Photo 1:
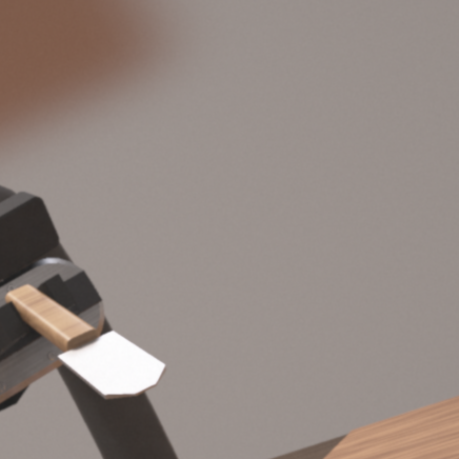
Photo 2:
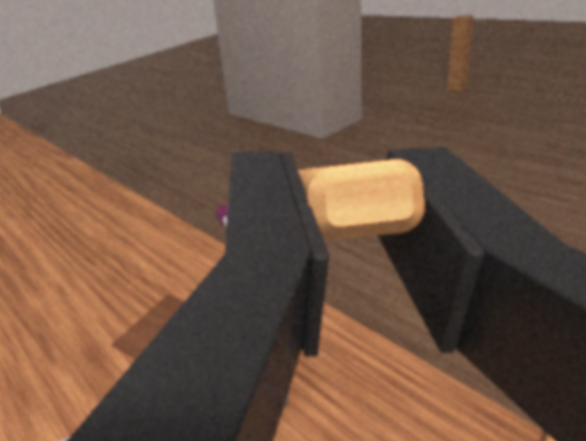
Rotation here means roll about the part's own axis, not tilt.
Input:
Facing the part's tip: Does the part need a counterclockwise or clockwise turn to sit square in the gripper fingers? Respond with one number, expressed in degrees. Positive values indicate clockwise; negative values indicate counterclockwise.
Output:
-5.6
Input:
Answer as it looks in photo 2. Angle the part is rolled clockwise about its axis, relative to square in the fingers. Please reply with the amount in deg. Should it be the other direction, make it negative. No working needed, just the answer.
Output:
-5.6
